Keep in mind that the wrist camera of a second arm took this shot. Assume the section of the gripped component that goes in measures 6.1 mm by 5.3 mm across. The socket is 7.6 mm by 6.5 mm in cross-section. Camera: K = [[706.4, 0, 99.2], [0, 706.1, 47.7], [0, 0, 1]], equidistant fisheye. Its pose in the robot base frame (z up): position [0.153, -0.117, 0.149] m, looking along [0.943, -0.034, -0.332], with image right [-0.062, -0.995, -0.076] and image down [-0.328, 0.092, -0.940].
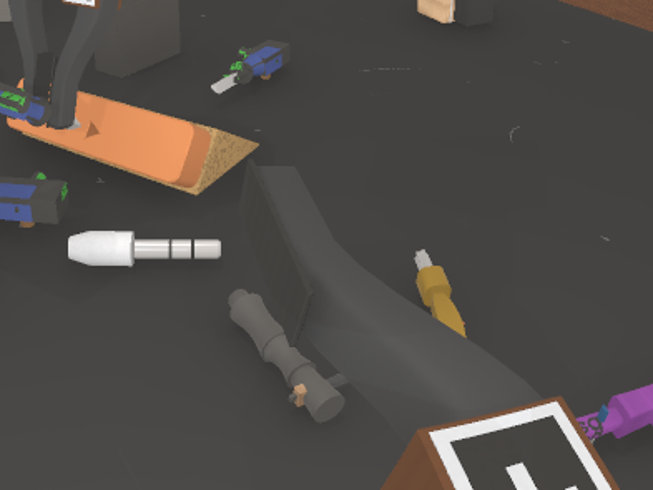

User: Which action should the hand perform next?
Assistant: It's lined up and straight, so push it straight in.
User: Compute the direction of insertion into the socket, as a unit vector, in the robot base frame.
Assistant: [0.58, -0.58, -0.57]
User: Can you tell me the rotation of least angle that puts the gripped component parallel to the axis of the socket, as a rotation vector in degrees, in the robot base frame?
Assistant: [0, 0, 0]
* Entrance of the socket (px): (91, 130)
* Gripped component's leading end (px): (77, 125)
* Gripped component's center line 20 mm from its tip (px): (46, 114)
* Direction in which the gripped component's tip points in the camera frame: [0.58, 0.29, 0.76]
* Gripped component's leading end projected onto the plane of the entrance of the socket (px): (91, 129)
